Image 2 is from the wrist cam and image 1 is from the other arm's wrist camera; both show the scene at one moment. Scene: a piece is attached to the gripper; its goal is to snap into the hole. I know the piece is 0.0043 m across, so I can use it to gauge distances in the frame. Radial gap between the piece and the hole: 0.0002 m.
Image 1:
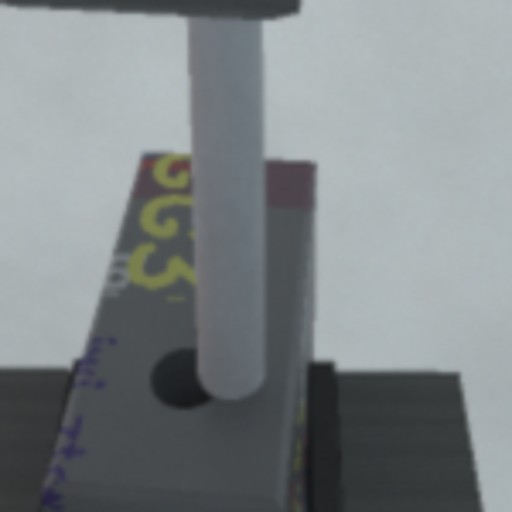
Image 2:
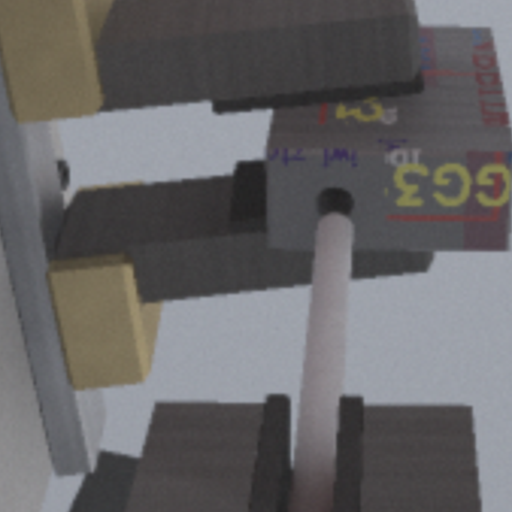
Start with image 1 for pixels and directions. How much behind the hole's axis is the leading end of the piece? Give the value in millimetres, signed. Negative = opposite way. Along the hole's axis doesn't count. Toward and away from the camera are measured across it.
0
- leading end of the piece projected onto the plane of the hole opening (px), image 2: [335, 224]
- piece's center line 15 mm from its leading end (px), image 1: [228, 185]
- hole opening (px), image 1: [186, 377]
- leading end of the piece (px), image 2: [335, 228]
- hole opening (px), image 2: [334, 203]
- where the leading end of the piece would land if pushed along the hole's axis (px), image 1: [232, 379]
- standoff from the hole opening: 1 mm
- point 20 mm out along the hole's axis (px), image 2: [324, 319]
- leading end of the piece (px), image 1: [232, 370]
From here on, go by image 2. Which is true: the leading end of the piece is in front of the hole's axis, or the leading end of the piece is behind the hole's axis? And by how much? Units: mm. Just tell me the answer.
3 mm behind
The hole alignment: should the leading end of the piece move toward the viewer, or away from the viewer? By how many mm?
3 mm toward
